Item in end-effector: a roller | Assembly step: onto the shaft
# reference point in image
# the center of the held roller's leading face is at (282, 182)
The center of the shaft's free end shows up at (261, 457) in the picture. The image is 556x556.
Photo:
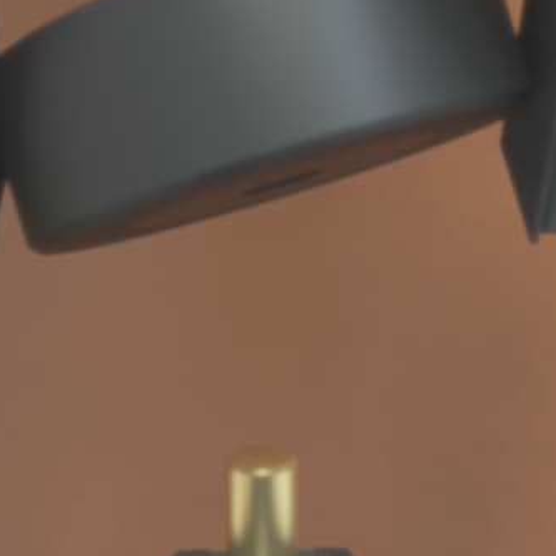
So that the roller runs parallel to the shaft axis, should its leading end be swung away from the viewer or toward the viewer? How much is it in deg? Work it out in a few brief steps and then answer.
If it were straight, the roller would be seen about 82° from end-on
It's seen about 94° from end-on
Its tail end leans 94 - 82 = 12° away from the viewer, so its leading end points toward the viewer
Final answer: Away, 12 degrees
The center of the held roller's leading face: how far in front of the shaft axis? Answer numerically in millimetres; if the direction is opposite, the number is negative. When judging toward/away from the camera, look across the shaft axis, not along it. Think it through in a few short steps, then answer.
Leading end at (282, 182), shaft at (261, 457)
Gap along the axis ≈ 31.2 mm
Pushed straight on, it lands at (284, 485)
Its miss has a component of 28.0 px toward the viewer
Scale that way ≈ 3.58 px/mm
Offset = 28.0 / 3.58 = 7.8 mm
Final answer: 7.8
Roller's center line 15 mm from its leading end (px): (237, 34)
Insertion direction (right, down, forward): [0.01, 0.98, 0.20]
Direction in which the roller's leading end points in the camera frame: [0.29, 0.96, -0.01]
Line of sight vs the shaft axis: 69 degrees
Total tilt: 20 degrees
